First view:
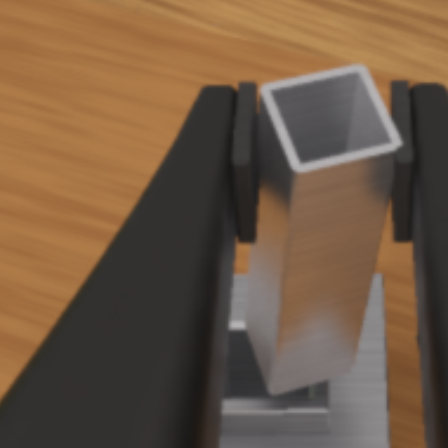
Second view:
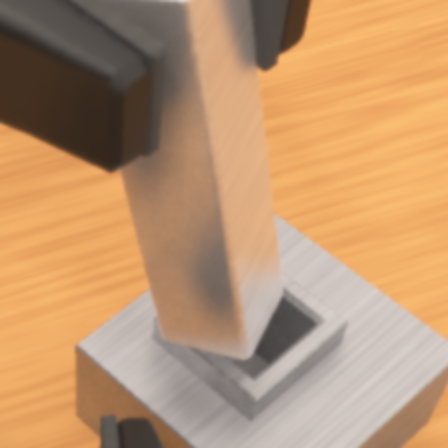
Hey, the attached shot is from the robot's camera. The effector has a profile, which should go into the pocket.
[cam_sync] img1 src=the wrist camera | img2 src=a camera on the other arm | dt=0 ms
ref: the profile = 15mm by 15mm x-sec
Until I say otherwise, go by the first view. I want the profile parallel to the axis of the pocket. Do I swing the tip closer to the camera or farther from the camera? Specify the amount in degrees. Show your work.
Tip at (298, 345)
50 mm back along its center line: (322, 171)
If it were straight, that would be at (287, 117)
The difference has a component of 49.1 px closer to the camera
At about 4.65 px/mm, that's 49.1 / 4.65 = 10.6 mm
Its rear end leans asin(10.6 / 50) = 12° that way, so its tip points farther from the camera
Final answer: Closer, 12°

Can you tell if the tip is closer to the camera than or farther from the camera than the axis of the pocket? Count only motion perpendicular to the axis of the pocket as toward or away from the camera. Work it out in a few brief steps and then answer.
The first view: tip at (298, 345), pocket at (265, 359)
The second view: tip at (222, 313), pocket at (251, 318)
Let g be the gap along the axis, d the offset away from the first view's camera, and s the offset to the right in the first view
s ≈ 5.8 mm
In the first view it looks 1.8 mm out along the axis: 0.64 g + 0.77 d - 0.02 s = 1.8
In the second view it looks -0.1 mm out along the axis: 0.61 g - 0.38 d - 0.7 s = -0.1
Solving: g = 5.3 mm, d = -1.9 mm
Final answer: Closer

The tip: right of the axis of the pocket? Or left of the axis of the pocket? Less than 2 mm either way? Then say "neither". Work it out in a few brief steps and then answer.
Tip at (298, 345), pocket at (265, 359)
Gap along the axis ≈ 5.3 mm
Pushed straight in, it lands at (299, 365)
Its miss has a component of 34.0 px right
Scale that way ≈ 5.83 px/mm
Offset = 34.0 / 5.83 = 5.8 mm
Final answer: Right

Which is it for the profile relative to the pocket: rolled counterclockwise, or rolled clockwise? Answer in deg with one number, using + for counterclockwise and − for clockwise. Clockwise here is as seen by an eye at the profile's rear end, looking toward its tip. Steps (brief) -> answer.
Across its tip, its midline runs from (256, 357) to (340, 333)
Matched to the pocket, that would run from (254, 343) to (342, 347)
So it's rolled about 20° counterclockwise
Final answer: +20

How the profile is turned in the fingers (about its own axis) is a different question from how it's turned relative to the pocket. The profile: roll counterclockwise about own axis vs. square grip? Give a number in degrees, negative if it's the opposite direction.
+20

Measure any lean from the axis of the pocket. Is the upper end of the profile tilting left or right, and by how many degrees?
Right, 5 degrees

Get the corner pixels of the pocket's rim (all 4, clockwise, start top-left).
(223, 325), (310, 324), (308, 394), (217, 395)

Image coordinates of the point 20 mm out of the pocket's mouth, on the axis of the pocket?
(259, 279)

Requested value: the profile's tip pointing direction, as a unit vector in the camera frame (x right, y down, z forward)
[-0.11, 0.62, 0.78]

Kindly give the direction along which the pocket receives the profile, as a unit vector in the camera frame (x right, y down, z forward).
[0.00, 0.77, 0.64]

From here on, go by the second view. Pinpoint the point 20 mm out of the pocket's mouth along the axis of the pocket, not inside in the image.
(268, 236)

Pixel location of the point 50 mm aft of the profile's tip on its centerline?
(173, 45)

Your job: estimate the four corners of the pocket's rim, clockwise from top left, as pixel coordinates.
(183, 317), (248, 266), (318, 320), (254, 374)

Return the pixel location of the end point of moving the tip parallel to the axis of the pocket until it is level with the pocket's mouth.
(218, 333)

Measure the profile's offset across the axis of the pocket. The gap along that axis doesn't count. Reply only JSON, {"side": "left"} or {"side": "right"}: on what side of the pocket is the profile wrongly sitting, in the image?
{"side": "left"}

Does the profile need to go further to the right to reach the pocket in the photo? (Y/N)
Y

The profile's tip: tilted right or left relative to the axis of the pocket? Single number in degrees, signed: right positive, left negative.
+13
